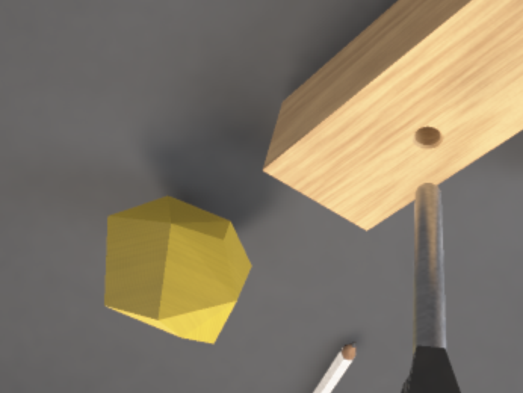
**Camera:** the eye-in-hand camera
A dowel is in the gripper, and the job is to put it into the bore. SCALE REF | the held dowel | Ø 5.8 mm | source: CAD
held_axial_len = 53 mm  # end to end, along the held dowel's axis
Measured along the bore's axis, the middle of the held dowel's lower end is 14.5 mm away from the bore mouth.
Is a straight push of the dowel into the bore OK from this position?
Yes. It's lined up and straight, so slide it straight in.
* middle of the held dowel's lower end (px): (427, 185)
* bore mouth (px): (427, 137)
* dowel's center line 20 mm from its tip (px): (428, 267)
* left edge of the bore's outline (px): (414, 138)
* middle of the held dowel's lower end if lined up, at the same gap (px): (428, 185)
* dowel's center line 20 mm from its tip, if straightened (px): (428, 267)
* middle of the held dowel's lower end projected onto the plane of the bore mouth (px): (427, 138)
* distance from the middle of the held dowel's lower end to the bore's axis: 0.2 mm
